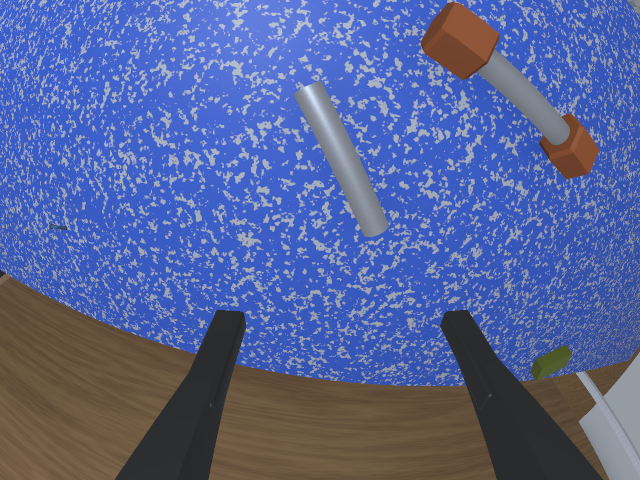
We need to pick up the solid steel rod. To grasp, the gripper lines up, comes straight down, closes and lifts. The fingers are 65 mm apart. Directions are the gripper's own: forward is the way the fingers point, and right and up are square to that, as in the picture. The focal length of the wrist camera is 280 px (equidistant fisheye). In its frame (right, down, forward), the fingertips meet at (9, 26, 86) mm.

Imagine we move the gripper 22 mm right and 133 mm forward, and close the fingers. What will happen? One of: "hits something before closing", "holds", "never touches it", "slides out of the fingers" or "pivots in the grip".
pivots in the grip

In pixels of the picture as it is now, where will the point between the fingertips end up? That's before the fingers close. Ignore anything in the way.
(360, 201)
